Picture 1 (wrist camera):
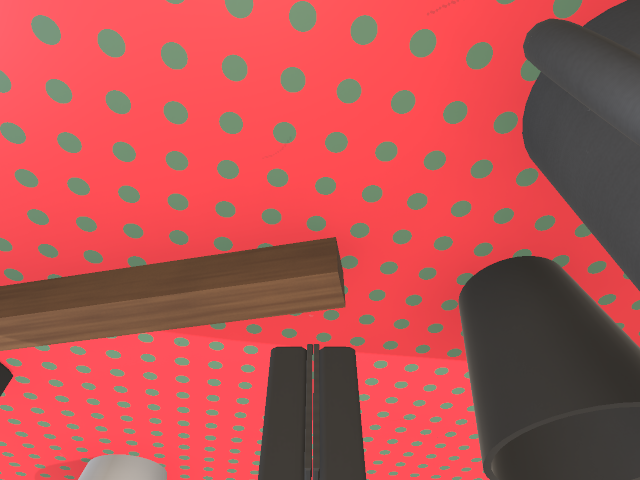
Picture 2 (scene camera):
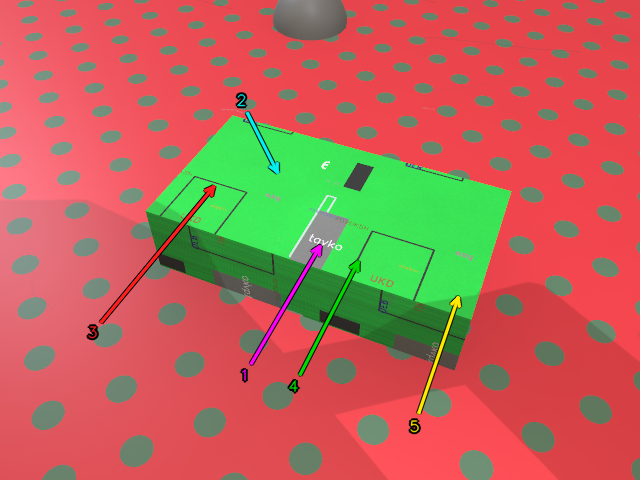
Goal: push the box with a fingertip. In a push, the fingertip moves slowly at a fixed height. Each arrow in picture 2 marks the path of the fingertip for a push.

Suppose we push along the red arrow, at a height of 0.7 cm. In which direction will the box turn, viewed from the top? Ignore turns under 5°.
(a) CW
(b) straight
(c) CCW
a
